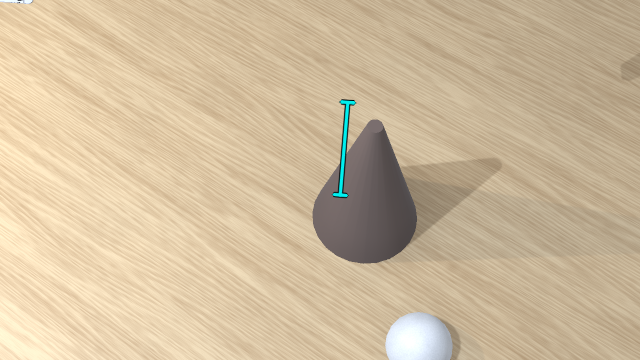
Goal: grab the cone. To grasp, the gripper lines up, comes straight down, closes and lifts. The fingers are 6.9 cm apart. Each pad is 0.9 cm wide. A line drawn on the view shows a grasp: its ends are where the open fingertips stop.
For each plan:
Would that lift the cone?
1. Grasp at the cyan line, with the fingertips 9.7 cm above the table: No
